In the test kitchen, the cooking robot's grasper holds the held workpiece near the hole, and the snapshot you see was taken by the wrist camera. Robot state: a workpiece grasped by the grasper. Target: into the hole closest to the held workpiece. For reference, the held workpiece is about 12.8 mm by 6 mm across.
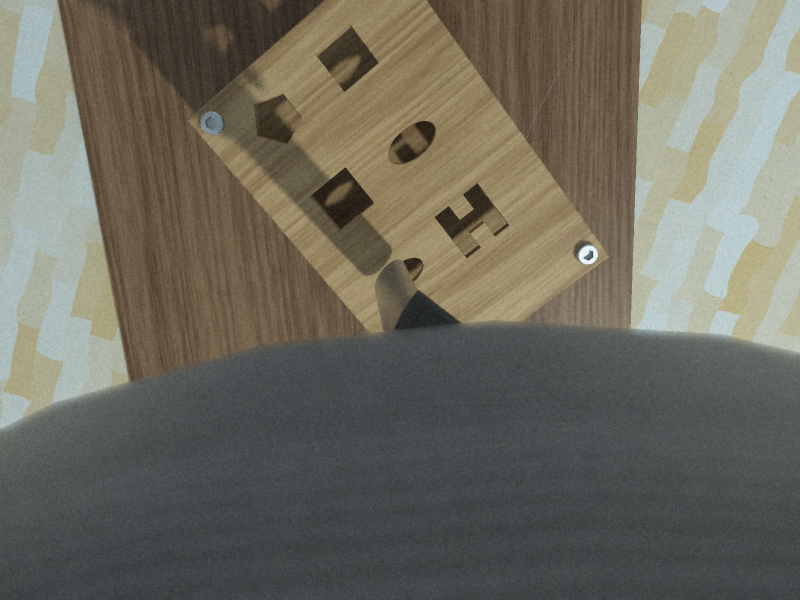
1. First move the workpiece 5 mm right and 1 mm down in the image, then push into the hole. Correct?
No. Swing the workpiece's rear end 3 deg left and 2 deg down in the image, pivoting on its tip. Twist it 13 deg clockwise, as seen from its rear end. Then make that move, and push it straight in.
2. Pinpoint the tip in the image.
(389, 276)
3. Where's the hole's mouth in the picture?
(403, 274)
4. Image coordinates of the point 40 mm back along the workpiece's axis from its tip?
(399, 307)
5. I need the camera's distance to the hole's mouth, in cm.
20.3 cm
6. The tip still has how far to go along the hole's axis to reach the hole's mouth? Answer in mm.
Unclear when looking along the axis: about 2 to 23 mm. A look from the side would settle it.
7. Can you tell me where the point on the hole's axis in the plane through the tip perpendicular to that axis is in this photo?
(404, 279)
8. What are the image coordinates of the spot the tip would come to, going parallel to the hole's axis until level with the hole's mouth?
(389, 271)
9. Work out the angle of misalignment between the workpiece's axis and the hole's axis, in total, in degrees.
3 deg
